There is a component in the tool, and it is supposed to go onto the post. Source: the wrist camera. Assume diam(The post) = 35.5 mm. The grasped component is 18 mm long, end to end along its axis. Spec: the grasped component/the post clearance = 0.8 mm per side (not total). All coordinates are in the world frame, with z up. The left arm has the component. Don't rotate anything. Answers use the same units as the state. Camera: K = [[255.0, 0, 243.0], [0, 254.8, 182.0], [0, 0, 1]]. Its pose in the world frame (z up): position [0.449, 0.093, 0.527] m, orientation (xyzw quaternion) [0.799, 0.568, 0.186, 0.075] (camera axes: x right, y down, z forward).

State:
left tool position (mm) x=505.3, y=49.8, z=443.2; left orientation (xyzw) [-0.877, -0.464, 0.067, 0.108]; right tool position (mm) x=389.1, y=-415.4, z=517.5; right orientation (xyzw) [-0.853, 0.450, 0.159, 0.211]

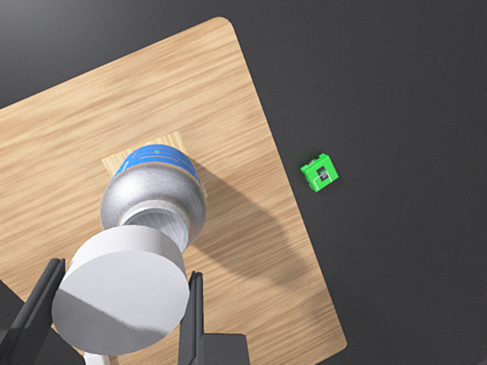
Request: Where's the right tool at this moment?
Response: x=389.1, y=-415.4, z=517.5
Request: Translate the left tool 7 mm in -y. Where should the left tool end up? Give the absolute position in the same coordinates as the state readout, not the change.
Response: x=505.3, y=42.8, z=443.2
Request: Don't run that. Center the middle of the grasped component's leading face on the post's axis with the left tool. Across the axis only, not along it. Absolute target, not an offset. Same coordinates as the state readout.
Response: x=510.1, y=56.5, z=442.7
